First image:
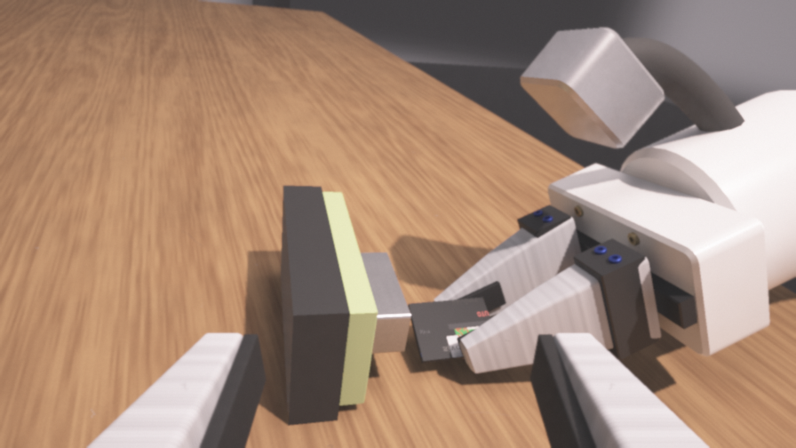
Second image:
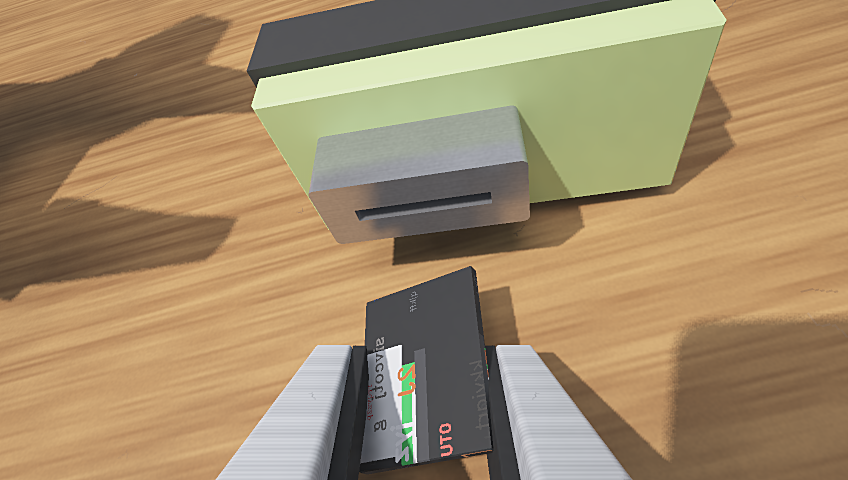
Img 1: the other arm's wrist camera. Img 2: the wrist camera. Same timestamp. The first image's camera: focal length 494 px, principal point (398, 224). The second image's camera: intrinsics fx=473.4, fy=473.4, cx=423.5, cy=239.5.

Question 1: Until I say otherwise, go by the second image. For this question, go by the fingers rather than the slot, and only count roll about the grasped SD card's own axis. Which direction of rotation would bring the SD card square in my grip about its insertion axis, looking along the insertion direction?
Clockwise
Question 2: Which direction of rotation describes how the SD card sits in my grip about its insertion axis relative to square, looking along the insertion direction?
Counterclockwise
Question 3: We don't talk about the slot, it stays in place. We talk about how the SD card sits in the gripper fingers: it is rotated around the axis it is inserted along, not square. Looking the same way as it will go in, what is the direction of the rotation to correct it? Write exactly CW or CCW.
CW
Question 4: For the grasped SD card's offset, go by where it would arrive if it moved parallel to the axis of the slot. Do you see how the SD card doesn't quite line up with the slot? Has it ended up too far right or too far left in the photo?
It's ended up too far left.
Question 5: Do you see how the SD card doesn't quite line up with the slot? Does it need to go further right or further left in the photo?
It needs to go further right.
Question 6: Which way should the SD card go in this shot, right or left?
It should go right.
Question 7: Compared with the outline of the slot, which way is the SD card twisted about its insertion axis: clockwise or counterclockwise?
It's twisted counterclockwise.
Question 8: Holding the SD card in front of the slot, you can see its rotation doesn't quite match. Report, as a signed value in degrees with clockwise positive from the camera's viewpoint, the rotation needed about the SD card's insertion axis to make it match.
+20 degrees
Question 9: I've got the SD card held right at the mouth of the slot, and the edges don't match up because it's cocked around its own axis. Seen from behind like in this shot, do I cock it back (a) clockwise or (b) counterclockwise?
a
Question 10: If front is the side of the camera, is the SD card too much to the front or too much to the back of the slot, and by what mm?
Too much to the back, 14.0 mm.
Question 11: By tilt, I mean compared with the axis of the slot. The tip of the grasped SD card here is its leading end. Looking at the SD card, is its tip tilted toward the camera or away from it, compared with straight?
away
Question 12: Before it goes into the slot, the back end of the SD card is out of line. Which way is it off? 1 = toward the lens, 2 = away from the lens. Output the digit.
1
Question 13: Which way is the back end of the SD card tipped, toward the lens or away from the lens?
Toward the lens
